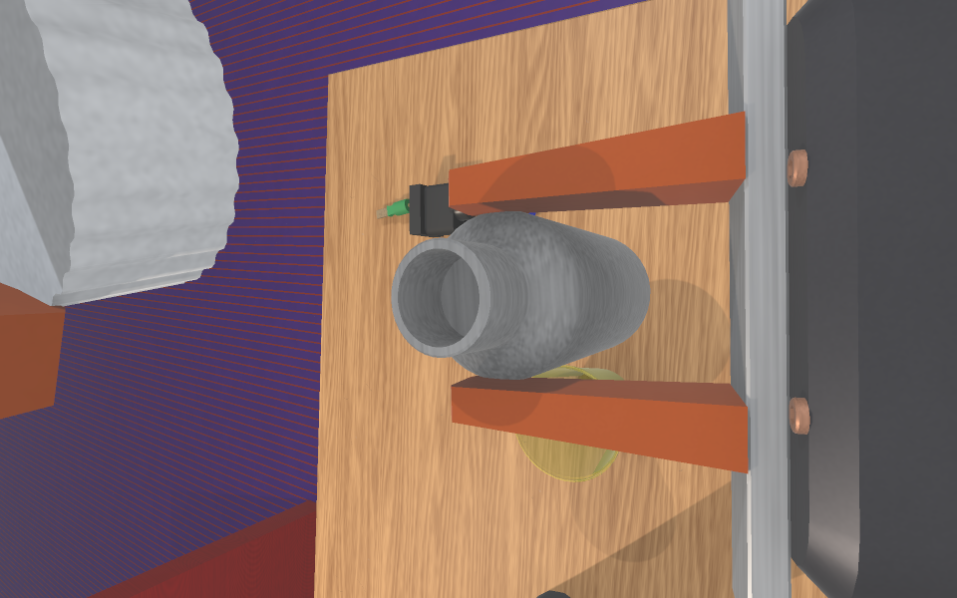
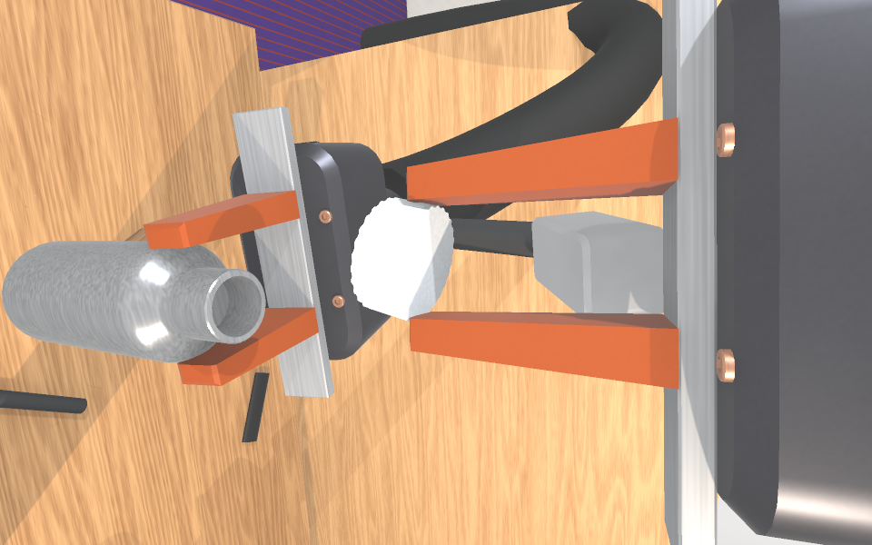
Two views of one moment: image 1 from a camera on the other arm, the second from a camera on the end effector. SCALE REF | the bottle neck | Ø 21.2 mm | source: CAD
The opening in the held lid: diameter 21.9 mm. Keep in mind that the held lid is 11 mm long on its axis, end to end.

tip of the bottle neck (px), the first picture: (436, 298)
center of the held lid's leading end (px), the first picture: (147, 137)
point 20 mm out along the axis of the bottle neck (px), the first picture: (356, 300)
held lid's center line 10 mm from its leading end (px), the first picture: (4, 132)
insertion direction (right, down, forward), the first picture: [0.50, -0.02, 0.87]
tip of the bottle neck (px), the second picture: (238, 306)
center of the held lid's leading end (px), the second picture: (386, 253)
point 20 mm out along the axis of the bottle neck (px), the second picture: (292, 311)
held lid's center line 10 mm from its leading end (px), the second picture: (422, 263)
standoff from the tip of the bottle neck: 49.2 mm
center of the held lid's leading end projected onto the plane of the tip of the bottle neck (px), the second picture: (235, 251)
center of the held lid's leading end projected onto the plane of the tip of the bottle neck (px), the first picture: (448, 209)

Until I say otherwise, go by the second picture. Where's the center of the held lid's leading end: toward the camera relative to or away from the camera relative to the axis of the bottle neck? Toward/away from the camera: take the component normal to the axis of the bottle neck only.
toward

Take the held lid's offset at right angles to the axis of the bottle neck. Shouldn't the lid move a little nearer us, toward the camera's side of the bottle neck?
No

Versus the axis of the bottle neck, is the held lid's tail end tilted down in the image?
yes

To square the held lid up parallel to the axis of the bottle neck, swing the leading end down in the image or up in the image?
down

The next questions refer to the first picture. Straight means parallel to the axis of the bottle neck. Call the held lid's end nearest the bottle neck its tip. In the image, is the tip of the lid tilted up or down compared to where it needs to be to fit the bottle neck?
up

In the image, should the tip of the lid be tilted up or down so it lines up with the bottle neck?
down

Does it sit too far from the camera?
No.
